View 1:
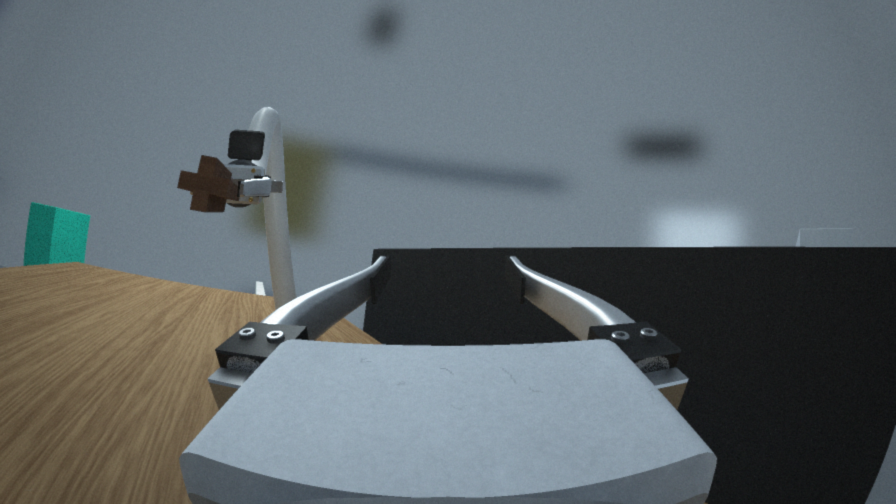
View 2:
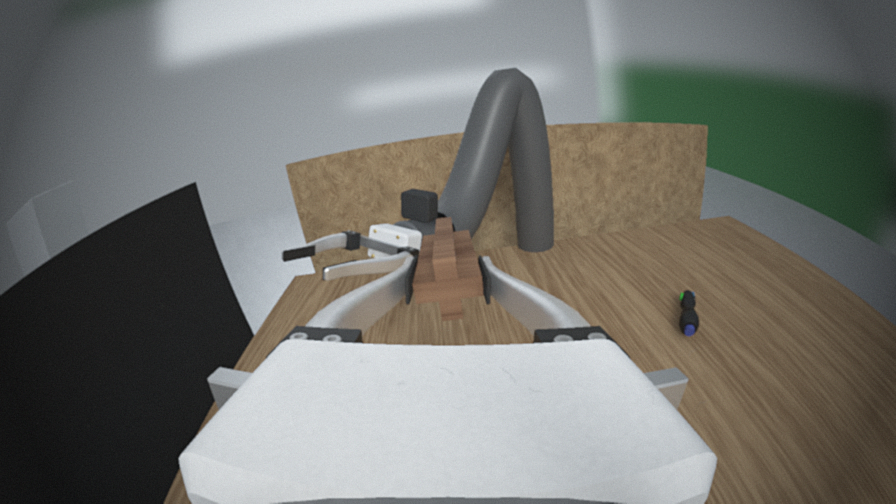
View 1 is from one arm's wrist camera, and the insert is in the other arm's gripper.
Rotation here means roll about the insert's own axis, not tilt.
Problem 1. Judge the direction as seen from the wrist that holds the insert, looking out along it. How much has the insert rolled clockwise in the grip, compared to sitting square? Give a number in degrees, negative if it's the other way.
-7
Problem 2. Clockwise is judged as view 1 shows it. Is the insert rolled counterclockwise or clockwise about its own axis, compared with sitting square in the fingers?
Clockwise
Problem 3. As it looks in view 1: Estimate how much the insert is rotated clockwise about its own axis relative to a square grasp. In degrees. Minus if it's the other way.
7
